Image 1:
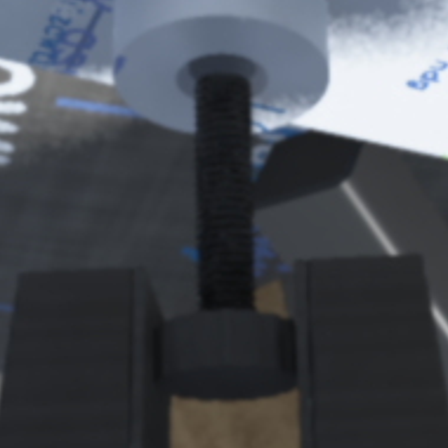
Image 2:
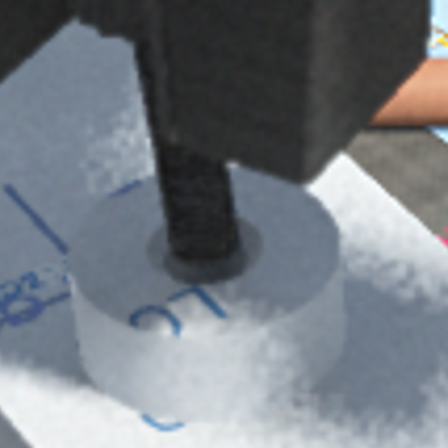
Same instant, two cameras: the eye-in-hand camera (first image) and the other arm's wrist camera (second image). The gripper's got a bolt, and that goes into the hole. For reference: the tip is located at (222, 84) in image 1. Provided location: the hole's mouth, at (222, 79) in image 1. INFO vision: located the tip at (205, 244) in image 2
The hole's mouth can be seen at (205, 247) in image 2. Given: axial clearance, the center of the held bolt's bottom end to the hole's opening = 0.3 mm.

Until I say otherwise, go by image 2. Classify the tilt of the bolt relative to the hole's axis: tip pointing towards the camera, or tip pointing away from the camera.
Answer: away

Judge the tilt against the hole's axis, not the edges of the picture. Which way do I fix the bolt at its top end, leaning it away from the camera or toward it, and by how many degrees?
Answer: Away from the camera, 4°

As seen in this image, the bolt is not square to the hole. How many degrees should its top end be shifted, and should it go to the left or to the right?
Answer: 3 degrees, to the right

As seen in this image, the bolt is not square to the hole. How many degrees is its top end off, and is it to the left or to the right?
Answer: 3 degrees, to the left

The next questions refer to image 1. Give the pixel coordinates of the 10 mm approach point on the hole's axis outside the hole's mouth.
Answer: (223, 209)

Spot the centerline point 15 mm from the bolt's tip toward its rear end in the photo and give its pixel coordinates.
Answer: (226, 291)

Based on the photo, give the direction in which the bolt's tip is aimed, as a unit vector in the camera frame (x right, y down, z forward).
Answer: [-0.04, -0.95, 0.30]

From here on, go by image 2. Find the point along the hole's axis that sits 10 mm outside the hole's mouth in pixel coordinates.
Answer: (191, 98)

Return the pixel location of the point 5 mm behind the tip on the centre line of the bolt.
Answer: (193, 175)

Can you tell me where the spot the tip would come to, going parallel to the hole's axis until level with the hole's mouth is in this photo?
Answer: (205, 248)

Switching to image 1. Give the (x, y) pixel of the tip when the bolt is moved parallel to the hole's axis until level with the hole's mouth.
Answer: (222, 80)

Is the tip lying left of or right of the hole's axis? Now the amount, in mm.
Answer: 0.1 mm right

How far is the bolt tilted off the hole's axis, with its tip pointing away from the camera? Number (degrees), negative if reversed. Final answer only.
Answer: -5

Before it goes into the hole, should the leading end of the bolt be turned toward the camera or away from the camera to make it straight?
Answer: away
